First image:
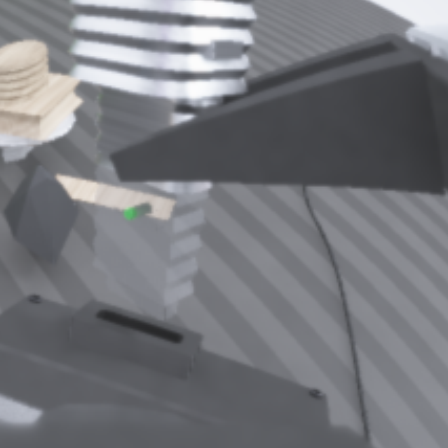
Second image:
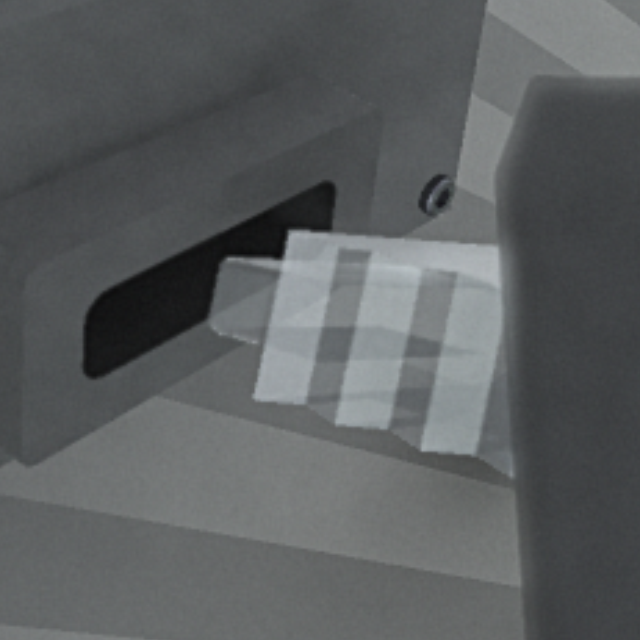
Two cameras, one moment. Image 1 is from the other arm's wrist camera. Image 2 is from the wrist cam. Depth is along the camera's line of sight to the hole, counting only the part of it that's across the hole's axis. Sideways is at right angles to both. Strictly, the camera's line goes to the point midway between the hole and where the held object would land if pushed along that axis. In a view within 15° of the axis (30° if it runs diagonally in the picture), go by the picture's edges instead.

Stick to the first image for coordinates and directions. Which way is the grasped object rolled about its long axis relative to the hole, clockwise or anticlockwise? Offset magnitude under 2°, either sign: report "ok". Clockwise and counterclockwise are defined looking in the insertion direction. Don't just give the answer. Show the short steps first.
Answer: Across its leading end, its midline runs from (112, 284) to (168, 318)
Matched to the hole, that would run from (102, 291) to (177, 309)
So it's rolled about 27° clockwise
=> Clockwise
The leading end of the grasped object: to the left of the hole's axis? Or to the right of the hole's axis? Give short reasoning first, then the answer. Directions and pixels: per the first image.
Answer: Leading end at (139, 300), hole at (139, 325)
Gap along the axis ≈ 8.9 mm
Pushed straight in, it lands at (133, 326)
Its miss has a component of 6.4 px to the left
Scale that way ≈ 3.18 px/mm
Offset = 6.4 / 3.18 = 2.0 mm
=> Left
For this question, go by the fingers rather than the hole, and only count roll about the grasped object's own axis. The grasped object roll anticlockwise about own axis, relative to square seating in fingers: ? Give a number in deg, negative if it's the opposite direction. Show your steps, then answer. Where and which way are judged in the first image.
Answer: Across its leading end, its midline runs from (112, 284) to (168, 318)
Square in the fingers, that would run from (102, 291) to (177, 309)
So it's rolled about 27° clockwise
=> -27
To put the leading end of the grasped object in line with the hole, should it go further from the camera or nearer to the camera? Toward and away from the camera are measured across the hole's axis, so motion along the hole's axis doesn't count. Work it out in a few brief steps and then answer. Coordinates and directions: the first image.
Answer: The first image: leading end at (139, 300), hole at (139, 325)
The second image: leading end at (310, 294), hole at (219, 273)
Let g be the gap along the axis, d the offset away from the first image's camera, and s the offset to the right in the first image
s ≈ -2.0 mm
In the first image it looks 7.6 mm out along the axis: 0.93 g + 0.37 d = 7.6
In the second image it looks -2.6 mm across the axis (down is positive): 0.56 d + 0.83 s = -2.6
Solving: g = 8.8 mm, d = -1.7 mm
=> Further
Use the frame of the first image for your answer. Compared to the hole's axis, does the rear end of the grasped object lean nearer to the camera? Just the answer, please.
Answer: Yes
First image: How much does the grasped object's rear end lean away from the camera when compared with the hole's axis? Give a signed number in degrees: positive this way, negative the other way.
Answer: -14
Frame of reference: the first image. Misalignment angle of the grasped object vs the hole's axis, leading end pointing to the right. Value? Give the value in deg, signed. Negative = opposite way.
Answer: 6
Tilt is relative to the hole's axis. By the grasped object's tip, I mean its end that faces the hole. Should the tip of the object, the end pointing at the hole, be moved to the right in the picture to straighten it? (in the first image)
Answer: No
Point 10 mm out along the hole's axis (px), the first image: (146, 297)
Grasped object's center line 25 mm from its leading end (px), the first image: (146, 227)
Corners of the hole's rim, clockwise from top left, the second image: (84, 299), (339, 173), (328, 252), (81, 389)
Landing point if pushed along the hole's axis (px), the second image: (235, 248)
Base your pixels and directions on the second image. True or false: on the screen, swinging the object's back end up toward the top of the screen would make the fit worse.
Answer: True
